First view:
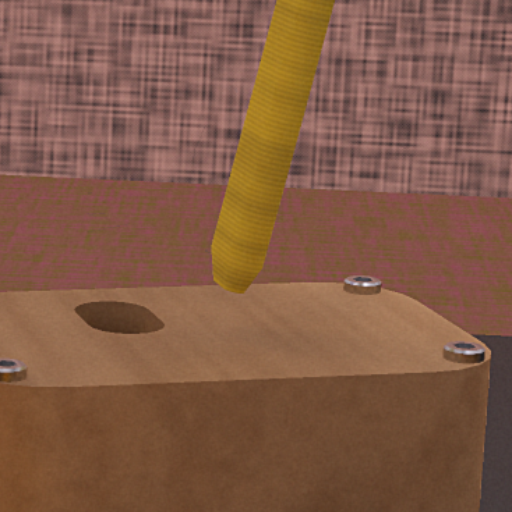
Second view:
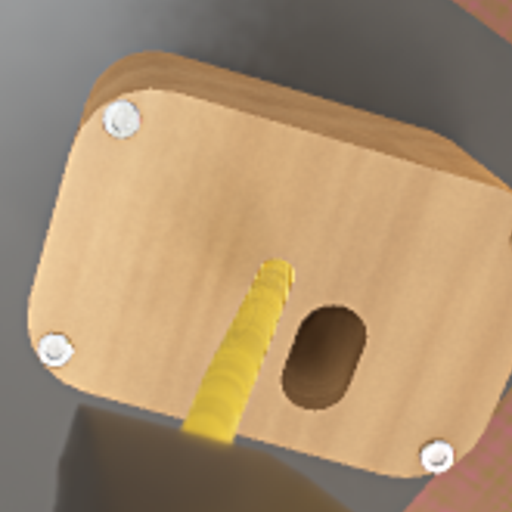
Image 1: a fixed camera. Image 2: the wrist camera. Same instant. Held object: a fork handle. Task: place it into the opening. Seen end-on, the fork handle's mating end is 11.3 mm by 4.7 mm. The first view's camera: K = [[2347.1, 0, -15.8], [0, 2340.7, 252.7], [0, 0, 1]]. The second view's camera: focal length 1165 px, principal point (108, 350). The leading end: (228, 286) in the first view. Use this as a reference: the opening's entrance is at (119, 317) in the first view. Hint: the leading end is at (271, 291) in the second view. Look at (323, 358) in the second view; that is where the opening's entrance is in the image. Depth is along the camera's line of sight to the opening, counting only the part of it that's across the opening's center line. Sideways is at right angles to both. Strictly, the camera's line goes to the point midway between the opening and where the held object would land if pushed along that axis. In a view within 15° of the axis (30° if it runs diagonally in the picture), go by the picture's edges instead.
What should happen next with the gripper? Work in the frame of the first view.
Tilt the fork handle's rear end 12° left and 3° closer to the camera, pivoting on its leading end. Move the fork handle 14 mm left and 5 mm farther from the camera. Then push it straight in.
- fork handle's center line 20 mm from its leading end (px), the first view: (268, 138)
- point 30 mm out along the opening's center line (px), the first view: (127, 94)
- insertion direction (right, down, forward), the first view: [-0.02, 0.97, 0.23]
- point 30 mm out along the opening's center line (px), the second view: (357, 448)
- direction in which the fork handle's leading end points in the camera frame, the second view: [0.24, -0.28, 0.93]
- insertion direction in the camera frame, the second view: [0.03, -0.36, 0.93]
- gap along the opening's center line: 6 mm
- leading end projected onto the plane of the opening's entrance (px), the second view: (266, 277)
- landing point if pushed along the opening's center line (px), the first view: (226, 332)
